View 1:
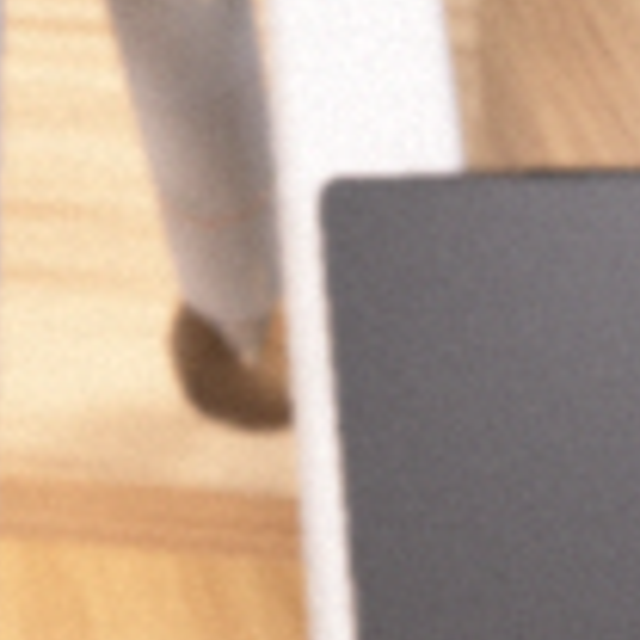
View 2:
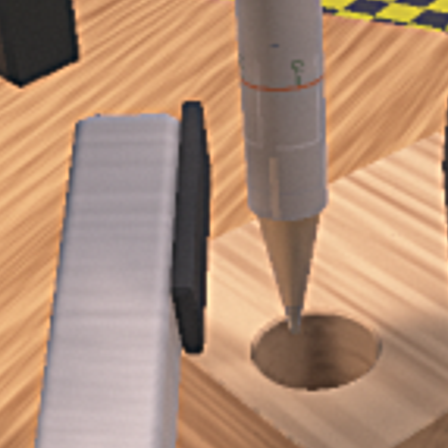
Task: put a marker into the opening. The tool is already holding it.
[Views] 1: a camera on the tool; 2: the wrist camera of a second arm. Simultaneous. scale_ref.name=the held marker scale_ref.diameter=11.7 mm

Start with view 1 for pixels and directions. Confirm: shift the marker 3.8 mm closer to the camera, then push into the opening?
Not yet. That move goes the wrong way. Tilt the marker's rear end 3 degrees right and 4 degrees closer to the camera, pivoting on its bottom. Shift the marker 3.8 mm farther from the camera. Then guide it straight in.
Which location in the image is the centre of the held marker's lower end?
(253, 360)
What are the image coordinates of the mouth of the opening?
(257, 341)
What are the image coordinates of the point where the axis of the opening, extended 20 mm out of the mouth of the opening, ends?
(252, 269)
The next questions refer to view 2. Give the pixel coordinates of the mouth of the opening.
(315, 347)
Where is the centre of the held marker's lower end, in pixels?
(294, 331)
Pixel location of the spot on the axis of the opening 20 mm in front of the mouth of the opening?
(309, 239)
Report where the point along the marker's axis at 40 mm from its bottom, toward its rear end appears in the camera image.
(282, 84)
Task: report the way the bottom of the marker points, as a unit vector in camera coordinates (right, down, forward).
[0.03, 0.89, 0.45]
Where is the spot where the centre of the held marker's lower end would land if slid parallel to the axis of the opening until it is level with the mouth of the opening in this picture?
(296, 357)
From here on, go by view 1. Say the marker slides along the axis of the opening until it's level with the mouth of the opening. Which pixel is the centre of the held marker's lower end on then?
(254, 376)
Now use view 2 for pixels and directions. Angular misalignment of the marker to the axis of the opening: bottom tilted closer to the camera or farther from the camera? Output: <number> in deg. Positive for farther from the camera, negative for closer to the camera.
-5
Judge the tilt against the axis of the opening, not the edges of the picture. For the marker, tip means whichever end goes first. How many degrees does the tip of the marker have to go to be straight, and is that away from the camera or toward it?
5°, away from the camera
